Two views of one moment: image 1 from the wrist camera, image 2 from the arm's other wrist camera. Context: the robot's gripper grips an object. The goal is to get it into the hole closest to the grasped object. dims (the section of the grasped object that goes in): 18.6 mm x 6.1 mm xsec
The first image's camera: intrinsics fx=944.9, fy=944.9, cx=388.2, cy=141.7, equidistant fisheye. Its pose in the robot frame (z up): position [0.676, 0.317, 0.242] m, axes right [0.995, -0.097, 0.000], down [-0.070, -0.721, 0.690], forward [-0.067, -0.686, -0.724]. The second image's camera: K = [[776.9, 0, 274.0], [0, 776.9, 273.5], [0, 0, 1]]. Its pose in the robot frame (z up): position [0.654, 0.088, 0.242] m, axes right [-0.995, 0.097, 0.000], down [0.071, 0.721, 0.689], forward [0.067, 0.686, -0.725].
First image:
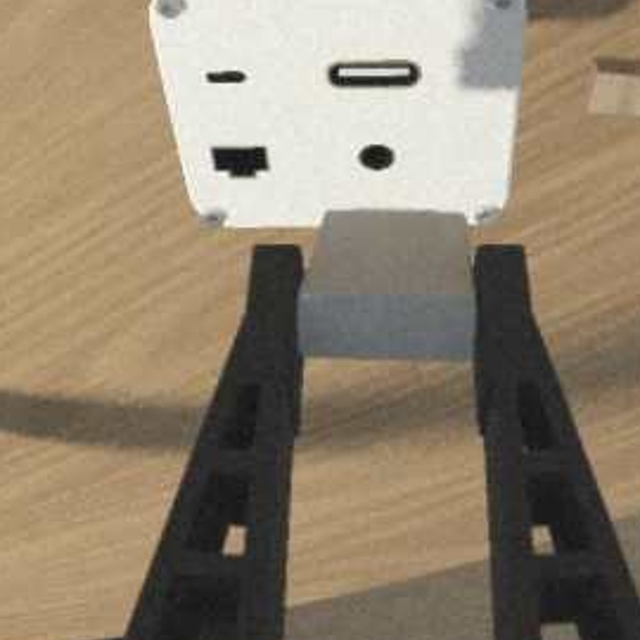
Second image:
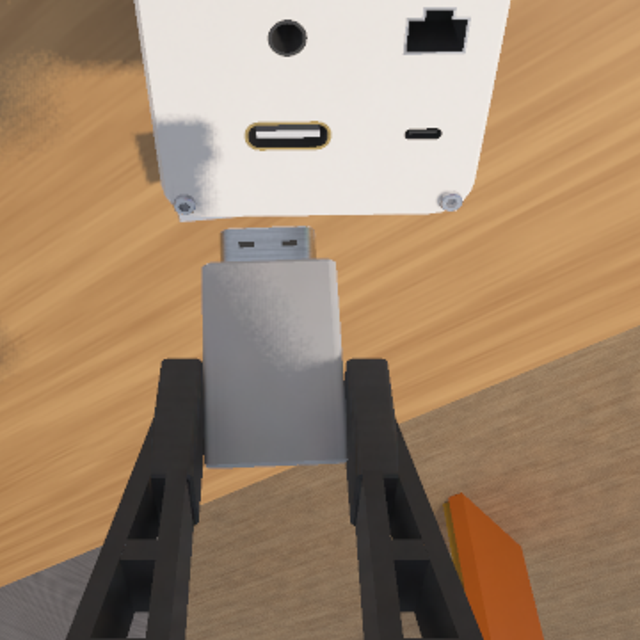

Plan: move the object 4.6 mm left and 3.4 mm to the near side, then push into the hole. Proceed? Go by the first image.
Not yet. Swing the object's back end 3° right and 29° to the far side, pivoting on its tip. Then make that move, and slide it straight in.
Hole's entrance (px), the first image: (373, 74)
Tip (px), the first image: (396, 222)
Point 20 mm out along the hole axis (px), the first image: (372, 139)
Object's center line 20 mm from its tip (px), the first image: (392, 263)
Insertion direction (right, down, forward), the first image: [0.00, -0.69, 0.72]
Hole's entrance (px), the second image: (288, 136)
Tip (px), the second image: (267, 232)
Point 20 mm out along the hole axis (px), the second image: (289, 187)
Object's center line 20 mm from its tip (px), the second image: (271, 331)
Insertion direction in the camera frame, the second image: [0.00, -0.69, 0.72]
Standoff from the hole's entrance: 38.8 mm
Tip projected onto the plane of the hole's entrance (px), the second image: (268, 123)
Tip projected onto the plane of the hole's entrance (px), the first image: (395, 86)
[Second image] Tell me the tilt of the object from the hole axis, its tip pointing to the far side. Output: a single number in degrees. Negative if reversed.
-29
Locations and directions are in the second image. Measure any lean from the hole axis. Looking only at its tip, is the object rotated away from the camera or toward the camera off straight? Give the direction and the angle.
Toward the camera, 29°
